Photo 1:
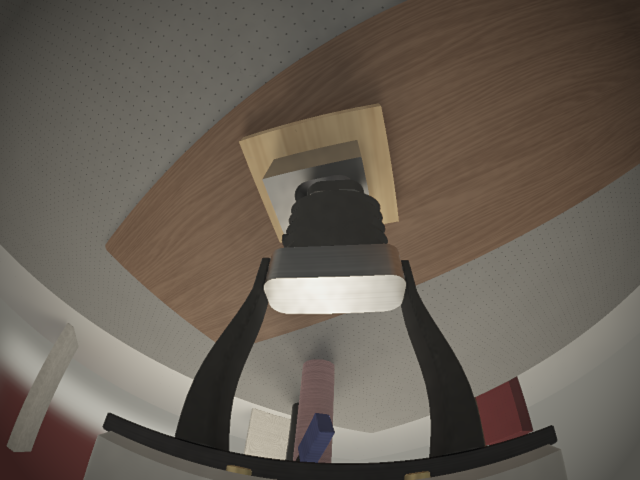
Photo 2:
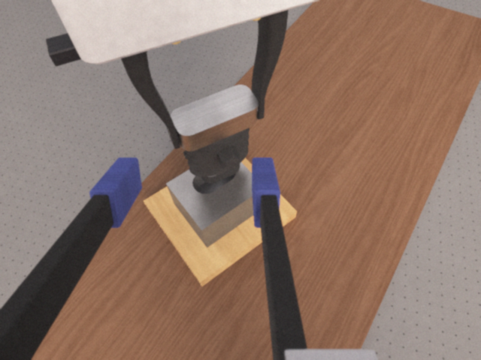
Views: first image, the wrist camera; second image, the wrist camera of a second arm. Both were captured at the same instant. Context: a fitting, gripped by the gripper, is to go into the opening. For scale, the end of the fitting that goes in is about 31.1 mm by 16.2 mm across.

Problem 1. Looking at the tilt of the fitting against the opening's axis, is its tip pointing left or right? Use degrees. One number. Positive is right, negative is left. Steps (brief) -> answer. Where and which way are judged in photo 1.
Tip at (335, 192)
50 mm back along its center line: (335, 256)
If it were straight, that would be at (334, 249)
The difference has a component of 1.3 px right
At about 2.49 px/mm, that's 1.3 / 2.49 = 0.5 mm
Its tail end leans asin(0.5 / 50) = 1° that way, so its tip points left
Answer: -1
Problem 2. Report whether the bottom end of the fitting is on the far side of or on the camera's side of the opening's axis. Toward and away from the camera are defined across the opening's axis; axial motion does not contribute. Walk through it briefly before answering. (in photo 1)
Photo 1: tip at (335, 192), opening at (325, 194)
Photo 2: tip at (220, 170), opening at (214, 176)
Let g be the gap along the axis, d the offset away from photo 1's camera, and s the offset to the right in photo 1
s ≈ 5.6 mm
In photo 1 it looks -1.4 mm out along the axis: 0.46 g + 0.89 d - 0.04 s = -1.4
In photo 2 it looks 3.9 mm out along the axis: 0.55 g - 0.82 d + 0.15 s = 3.9
Solving: g = 2.0 mm, d = -2.4 mm
Answer: camera's side
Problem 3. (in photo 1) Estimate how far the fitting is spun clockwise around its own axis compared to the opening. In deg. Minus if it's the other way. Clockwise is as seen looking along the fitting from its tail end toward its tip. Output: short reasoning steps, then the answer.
Across its tip, its midline runs from (309, 193) to (362, 191)
Matched to the opening, that would run from (310, 197) to (361, 187)
So it's rolled about 10° clockwise
Answer: 10
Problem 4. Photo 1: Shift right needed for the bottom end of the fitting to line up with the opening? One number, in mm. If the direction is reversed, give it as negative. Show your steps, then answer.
Tip at (335, 192), opening at (325, 194)
Gap along the axis ≈ 2.0 mm
Pushed straight in, it lands at (335, 190)
Its miss has a component of 10.1 px right
Scale that way ≈ 1.8 px/mm
Offset = 10.1 / 1.8 = 5.6 mm
Answer: -5.6
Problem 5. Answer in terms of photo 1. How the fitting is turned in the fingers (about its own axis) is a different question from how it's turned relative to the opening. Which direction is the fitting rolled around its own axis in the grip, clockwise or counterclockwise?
counterclockwise
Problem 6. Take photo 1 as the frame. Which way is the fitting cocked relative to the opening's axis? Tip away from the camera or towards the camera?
towards
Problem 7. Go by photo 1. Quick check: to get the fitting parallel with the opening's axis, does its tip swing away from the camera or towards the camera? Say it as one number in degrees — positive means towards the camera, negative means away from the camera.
-4
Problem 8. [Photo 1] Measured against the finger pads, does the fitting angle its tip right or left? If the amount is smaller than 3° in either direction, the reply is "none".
none
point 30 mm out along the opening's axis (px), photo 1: (322, 223)
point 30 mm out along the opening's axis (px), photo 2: (210, 152)
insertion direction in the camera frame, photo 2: [0.03, 0.53, 0.84]
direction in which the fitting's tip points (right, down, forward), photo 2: [-0.01, 0.48, 0.88]
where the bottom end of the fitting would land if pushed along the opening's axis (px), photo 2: (220, 171)
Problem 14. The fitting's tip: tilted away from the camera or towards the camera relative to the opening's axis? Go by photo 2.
away
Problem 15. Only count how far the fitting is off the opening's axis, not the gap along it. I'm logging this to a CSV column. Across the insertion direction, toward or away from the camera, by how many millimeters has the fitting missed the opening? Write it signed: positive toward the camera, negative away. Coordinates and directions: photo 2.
-3.5
